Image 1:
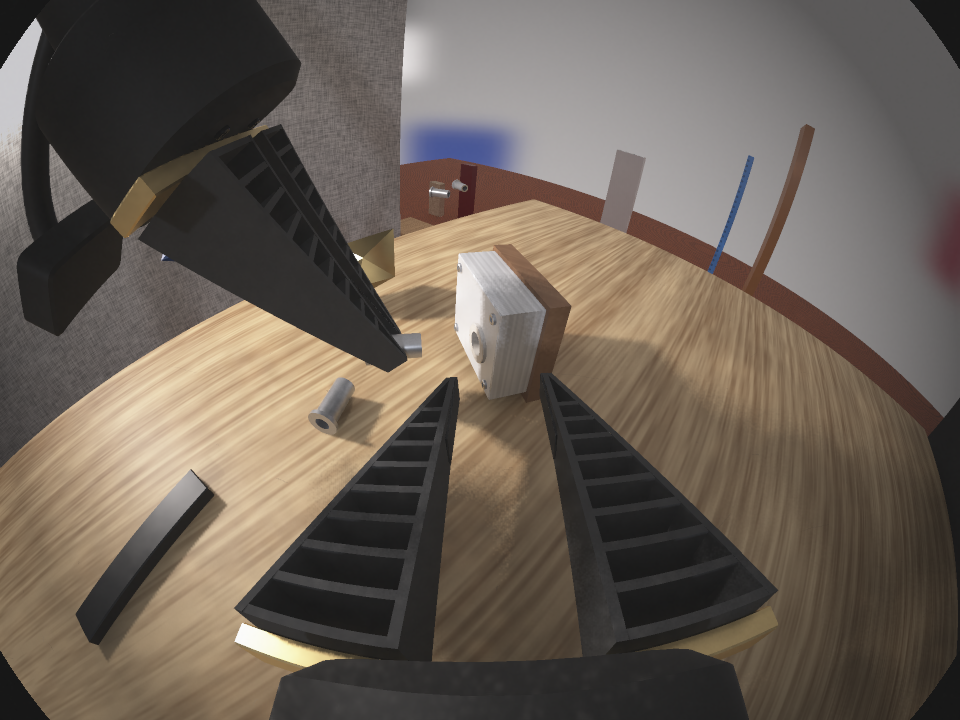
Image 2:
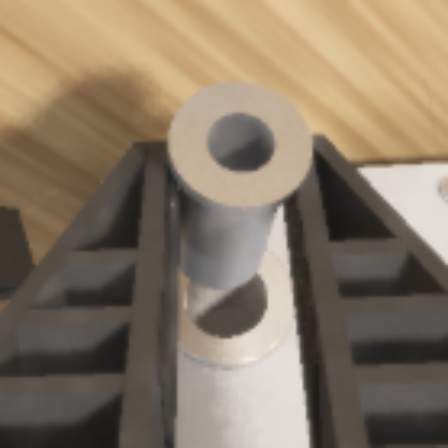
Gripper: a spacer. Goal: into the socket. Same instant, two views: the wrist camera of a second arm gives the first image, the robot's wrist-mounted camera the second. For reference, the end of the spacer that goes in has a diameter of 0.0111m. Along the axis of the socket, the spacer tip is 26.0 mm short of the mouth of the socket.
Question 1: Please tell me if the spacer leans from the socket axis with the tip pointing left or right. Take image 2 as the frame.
Left
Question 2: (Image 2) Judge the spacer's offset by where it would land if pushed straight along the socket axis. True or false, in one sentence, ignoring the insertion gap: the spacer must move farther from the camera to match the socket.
True, it must move farther from the camera.
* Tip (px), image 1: [421, 345]
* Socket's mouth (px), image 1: [475, 343]
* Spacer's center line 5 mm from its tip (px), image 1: [410, 345]
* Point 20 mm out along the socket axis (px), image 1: [434, 350]
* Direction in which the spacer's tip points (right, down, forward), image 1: [0.98, -0.07, 0.19]
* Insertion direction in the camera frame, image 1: [0.94, -0.17, 0.30]
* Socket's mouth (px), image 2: [226, 298]
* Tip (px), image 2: [218, 247]
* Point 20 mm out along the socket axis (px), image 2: [218, 236]
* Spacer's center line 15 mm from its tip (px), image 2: [230, 188]
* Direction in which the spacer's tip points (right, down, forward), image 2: [-0.06, 0.54, 0.84]
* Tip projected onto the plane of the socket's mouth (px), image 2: [228, 327]
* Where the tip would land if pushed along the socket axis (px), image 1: [476, 336]
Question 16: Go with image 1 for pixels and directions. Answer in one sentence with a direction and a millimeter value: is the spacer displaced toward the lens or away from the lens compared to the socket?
It is displaced 3 mm toward the lens.
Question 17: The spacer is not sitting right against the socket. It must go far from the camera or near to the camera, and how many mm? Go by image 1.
Far from the camera, by 3 mm.
